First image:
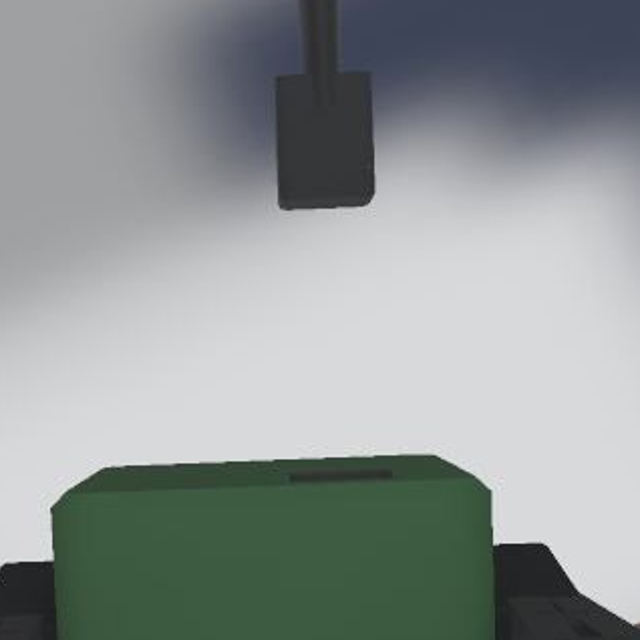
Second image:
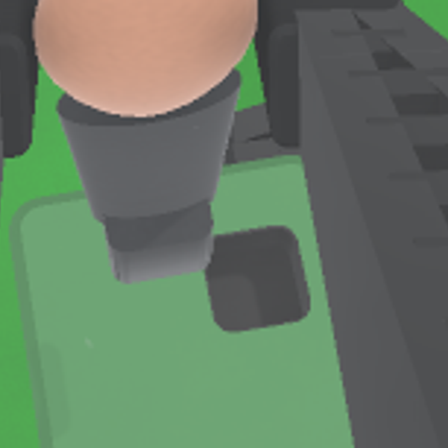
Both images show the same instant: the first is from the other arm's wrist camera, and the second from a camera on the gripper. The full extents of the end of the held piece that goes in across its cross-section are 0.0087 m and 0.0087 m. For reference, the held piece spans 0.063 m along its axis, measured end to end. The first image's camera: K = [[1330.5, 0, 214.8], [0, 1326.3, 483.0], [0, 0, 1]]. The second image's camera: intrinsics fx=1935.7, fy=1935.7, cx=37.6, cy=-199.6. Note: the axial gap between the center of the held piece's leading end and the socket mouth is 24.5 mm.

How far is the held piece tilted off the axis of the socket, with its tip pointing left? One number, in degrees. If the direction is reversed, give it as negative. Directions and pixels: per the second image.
0
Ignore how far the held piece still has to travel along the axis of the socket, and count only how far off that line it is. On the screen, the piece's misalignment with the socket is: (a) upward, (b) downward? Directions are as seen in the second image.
(b) downward
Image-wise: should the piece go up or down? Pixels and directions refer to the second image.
Up
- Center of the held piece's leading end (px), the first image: [325, 203]
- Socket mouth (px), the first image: [341, 475]
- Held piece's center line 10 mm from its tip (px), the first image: [321, 93]
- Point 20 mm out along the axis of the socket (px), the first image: [333, 243]
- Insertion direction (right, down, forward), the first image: [0.04, 1.00, 0.09]
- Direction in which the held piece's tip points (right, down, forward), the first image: [0.04, 1.00, 0.09]
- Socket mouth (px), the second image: [255, 278]
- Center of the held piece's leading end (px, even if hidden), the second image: [154, 229]
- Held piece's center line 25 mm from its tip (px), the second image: [151, 141]
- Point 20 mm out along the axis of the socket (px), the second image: [263, 223]
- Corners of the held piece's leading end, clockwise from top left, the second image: [99, 191], [192, 175], [211, 268], [116, 284]
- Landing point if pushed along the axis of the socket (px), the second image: [157, 295]
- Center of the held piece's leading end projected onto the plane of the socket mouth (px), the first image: [335, 466]
